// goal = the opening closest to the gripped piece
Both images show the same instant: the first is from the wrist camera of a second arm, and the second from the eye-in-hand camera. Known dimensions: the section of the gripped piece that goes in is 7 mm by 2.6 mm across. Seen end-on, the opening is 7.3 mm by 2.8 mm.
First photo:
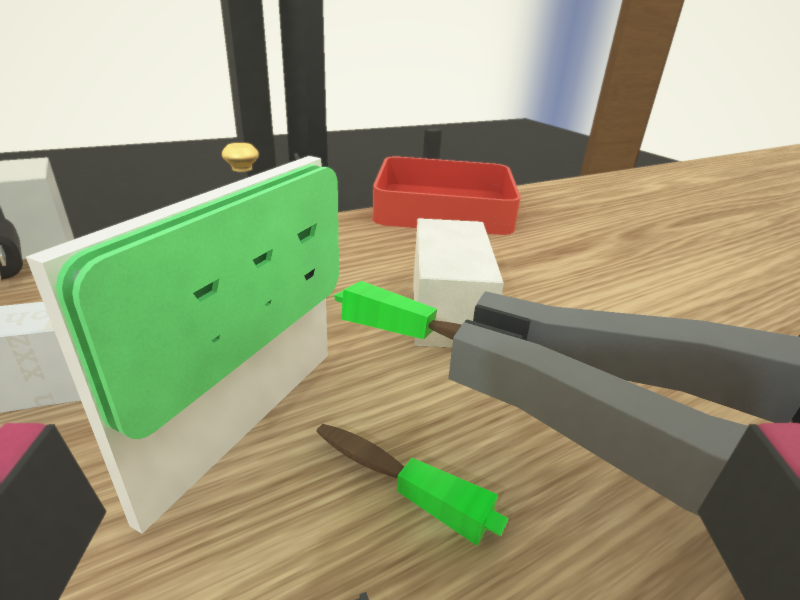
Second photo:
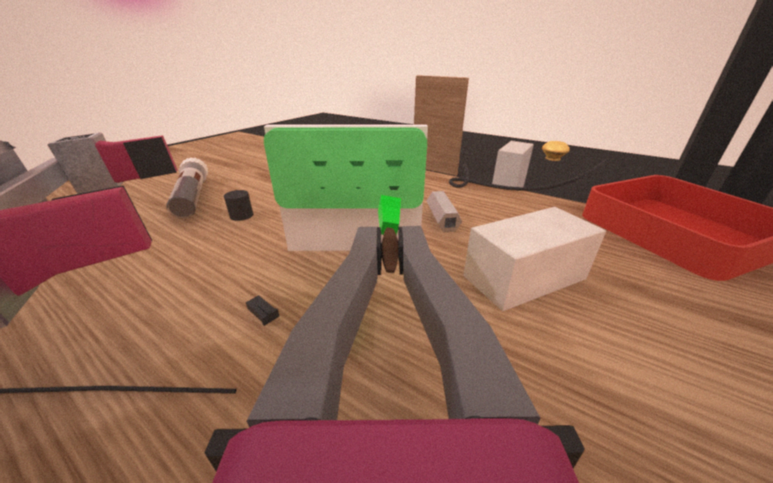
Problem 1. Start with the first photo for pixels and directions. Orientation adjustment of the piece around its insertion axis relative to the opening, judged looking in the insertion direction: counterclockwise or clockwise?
counterclockwise
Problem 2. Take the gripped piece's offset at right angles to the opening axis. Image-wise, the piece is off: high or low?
Low
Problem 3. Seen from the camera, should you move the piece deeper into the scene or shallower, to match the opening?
Deeper
